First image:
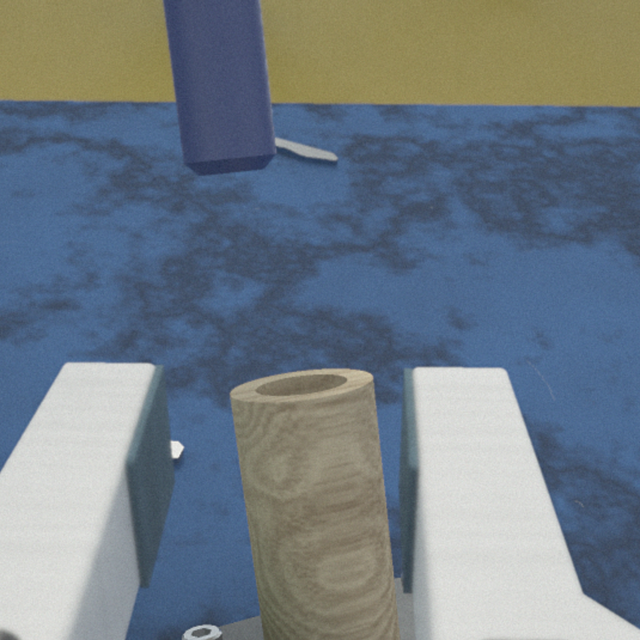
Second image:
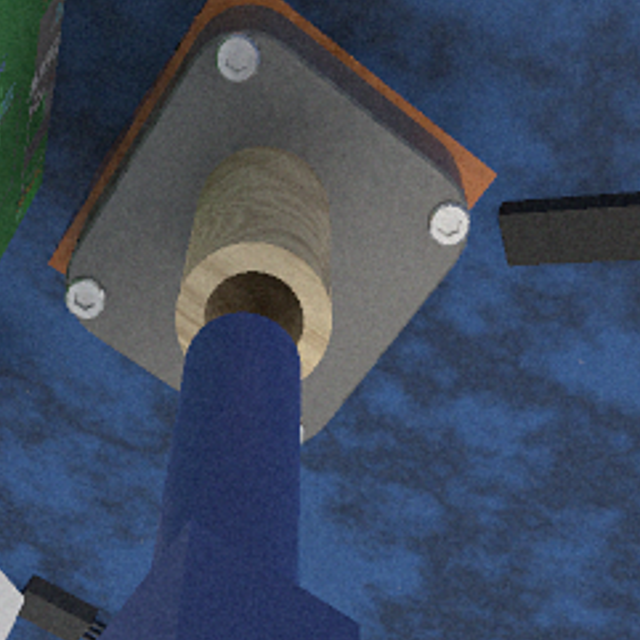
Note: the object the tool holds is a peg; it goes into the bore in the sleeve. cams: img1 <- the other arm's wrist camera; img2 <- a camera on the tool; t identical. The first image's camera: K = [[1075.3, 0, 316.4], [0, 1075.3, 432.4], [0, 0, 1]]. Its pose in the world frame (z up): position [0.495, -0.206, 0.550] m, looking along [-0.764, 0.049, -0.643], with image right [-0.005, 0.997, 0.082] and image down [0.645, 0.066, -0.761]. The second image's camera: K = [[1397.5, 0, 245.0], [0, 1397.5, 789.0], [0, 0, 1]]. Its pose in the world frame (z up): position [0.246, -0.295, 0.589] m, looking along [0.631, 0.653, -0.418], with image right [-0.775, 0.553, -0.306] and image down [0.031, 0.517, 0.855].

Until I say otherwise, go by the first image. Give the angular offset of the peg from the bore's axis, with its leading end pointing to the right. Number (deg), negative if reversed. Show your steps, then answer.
Leading end at [231, 172]
20 mm back along its center line: [214, 29]
If it were straight, that would be at [213, 29]
The difference has a component of 2.0 px to the right
At about 6.99 px/mm, that's 2.0 / 6.99 = 0.3 mm
Its rear end leans asin(0.3 / 20) = 1° that way, so its leading end points to the left
Answer: -1
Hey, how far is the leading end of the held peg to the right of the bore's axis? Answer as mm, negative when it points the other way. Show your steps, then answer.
Leading end at [231, 172], bore at [301, 384]
Gap along the axis ≈ 32.1 mm
Pushed straight in, it lands at [259, 384]
Its miss has a component of 41.4 px to the left
Scale that way ≈ 6.53 px/mm
Offset = 41.4 / 6.53 = 6.3 mm
Answer: -6.3
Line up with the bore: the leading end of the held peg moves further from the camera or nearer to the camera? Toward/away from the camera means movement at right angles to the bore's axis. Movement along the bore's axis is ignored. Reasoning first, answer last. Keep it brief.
The first image: leading end at [231, 172], bore at [301, 384]
The second image: leading end at [243, 362], bore at [253, 321]
Let g be the gap along the axis, d the offset away from the first image's camera, and s the offset to the right in the first image
s ≈ -6.3 mm
In the first image it looks 32.3 mm out along the axis: 0.98 g + 0.2 d = 32.3
In the second image it looks -0.7 mm across the axis (right is positive): 0.76 d + 0.65 s = -0.7
Solving: g = 32.0 mm, d = 4.5 mm
Answer: nearer
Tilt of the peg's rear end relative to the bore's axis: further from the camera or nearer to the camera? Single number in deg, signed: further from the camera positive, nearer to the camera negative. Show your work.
If it were straight, the peg would be seen about 90° from end-on
It's seen about 89° from end-on
Its rear end leans 90 - 89 = 1° nearer to the camera, so its leading end points further from the camera
Answer: -1
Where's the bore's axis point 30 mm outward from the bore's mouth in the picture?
[276, 182]
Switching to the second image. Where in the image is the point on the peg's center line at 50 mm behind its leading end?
[223, 594]
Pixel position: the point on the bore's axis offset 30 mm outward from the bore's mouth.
[244, 415]
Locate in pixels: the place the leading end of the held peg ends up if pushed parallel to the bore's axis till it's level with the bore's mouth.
[253, 266]
